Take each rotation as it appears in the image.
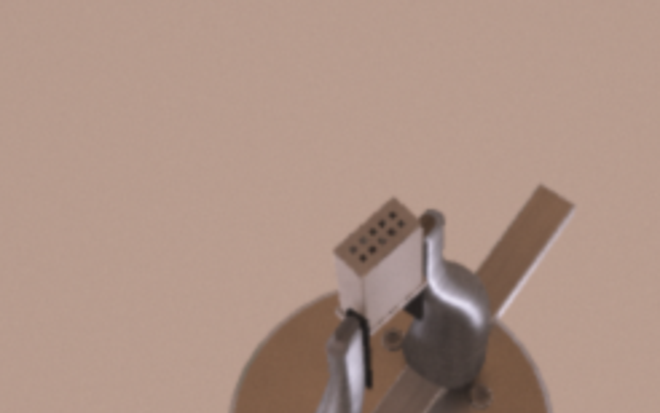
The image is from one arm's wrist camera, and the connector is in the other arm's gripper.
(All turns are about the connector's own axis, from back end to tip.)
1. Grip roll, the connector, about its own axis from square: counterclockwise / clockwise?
clockwise
